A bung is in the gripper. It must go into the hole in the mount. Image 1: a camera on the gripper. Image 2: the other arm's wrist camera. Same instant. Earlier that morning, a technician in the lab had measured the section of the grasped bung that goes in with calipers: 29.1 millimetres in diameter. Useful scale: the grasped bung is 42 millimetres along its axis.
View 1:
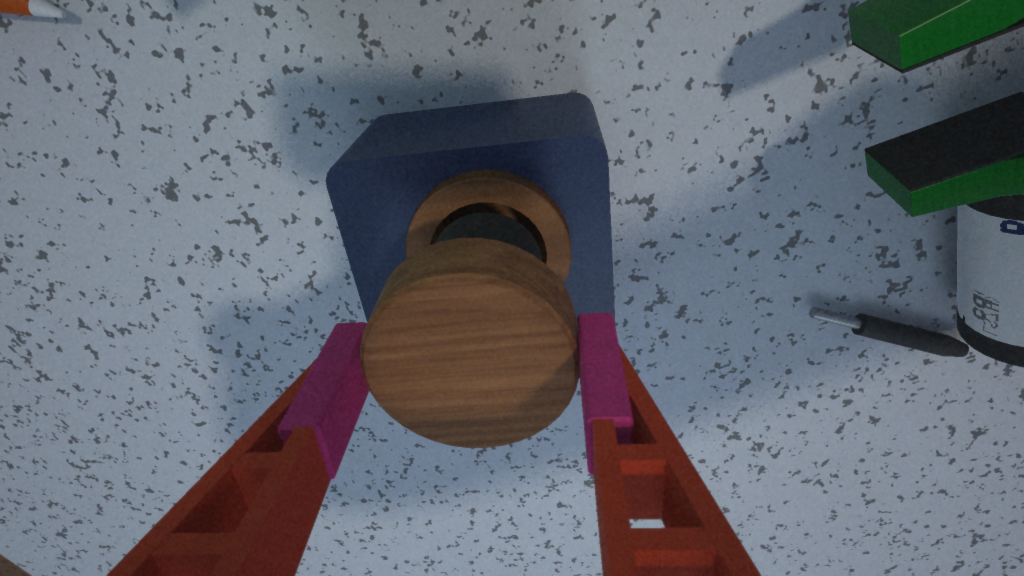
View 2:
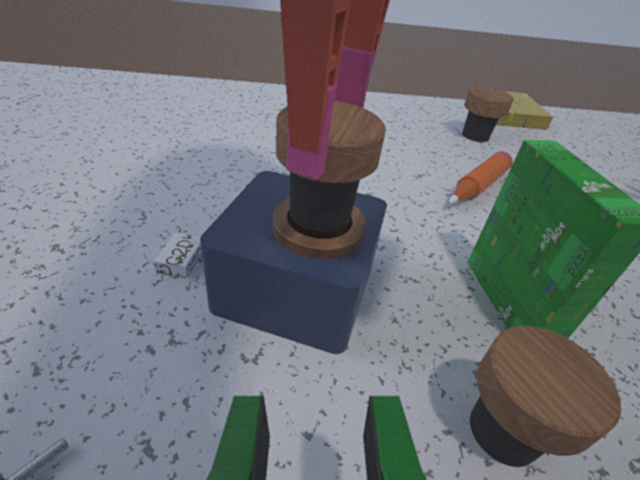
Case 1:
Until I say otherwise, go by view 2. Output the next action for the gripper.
It's lined up and straight, so push it straight in.
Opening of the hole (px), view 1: (488,257)
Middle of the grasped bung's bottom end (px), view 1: (487,262)
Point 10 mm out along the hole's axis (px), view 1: (484,277)
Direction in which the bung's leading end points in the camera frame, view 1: [0.04, -0.51, 0.86]
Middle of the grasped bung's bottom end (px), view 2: (320,212)
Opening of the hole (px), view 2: (319,218)
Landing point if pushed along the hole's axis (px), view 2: (319,218)
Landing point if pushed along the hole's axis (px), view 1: (488,257)
